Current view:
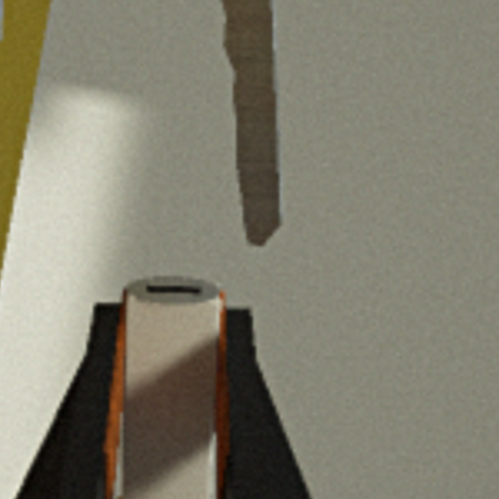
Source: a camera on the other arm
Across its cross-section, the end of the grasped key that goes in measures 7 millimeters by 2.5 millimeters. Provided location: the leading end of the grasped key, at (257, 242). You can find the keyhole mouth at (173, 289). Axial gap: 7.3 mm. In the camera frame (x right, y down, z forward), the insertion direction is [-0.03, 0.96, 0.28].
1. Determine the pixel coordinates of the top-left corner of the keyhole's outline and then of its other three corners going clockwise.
(146, 285), (200, 287), (201, 294), (145, 292)
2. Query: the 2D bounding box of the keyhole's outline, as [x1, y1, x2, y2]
[145, 285, 201, 294]
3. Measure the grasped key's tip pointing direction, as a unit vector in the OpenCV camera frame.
[0.09, 0.92, 0.37]
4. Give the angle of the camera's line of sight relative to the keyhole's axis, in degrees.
73°
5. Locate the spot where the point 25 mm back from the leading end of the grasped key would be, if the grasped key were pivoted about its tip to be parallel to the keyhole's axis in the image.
(270, 54)
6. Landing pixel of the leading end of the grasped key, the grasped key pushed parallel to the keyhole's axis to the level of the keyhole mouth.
(254, 292)
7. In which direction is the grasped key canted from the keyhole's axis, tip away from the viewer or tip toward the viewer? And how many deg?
Away, 6°
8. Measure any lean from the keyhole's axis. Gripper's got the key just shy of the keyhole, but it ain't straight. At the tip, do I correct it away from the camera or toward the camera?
Toward
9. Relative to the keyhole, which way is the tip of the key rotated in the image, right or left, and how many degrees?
Right, 7 degrees
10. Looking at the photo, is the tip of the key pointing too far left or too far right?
It's pointing too far right.
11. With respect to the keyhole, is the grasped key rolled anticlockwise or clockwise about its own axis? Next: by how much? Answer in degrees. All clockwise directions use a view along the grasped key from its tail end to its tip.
Can't tell exactly from this view: probably between 34° clockwise and 4° clockwise. A closer look or another angle would help.
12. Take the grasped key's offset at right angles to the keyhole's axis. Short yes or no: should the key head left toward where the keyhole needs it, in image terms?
Yes
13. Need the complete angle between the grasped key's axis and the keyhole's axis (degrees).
9°
